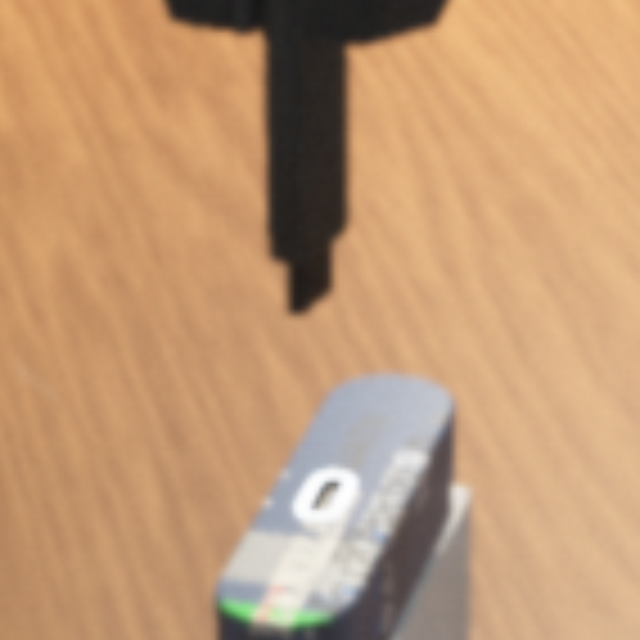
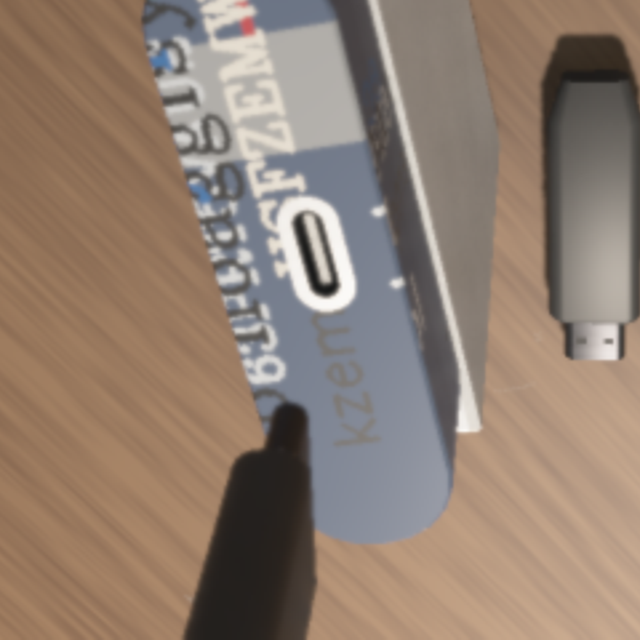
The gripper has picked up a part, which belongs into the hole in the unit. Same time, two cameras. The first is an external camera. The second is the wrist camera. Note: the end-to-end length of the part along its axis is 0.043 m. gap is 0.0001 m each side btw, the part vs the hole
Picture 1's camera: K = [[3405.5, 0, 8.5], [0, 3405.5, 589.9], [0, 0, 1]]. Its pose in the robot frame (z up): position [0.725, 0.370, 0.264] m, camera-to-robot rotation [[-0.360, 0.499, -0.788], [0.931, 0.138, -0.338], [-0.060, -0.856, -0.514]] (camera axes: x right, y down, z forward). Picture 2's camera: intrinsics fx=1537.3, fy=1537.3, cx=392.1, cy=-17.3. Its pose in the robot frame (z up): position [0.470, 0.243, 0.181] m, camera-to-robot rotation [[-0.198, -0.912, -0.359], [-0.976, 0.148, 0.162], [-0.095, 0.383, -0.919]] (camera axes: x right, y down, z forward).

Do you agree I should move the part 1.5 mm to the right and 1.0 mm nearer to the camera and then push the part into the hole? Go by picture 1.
No. Roll the part 12° anticlockwise, as seen from its tail end. Then make that move, and slide it straight in.
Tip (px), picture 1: [309, 301]
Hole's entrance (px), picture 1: [326, 495]
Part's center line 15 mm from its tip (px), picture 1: [307, 175]
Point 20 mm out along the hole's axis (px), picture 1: [323, 336]
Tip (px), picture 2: [292, 449]
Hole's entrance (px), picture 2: [316, 254]
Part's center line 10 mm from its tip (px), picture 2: [267, 557]
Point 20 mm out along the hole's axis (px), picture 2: [276, 410]
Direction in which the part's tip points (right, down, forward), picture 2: [0.09, -0.38, 0.92]
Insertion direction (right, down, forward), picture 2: [0.09, -0.38, 0.92]
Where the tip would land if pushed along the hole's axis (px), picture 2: [337, 257]
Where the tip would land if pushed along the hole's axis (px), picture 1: [312, 491]
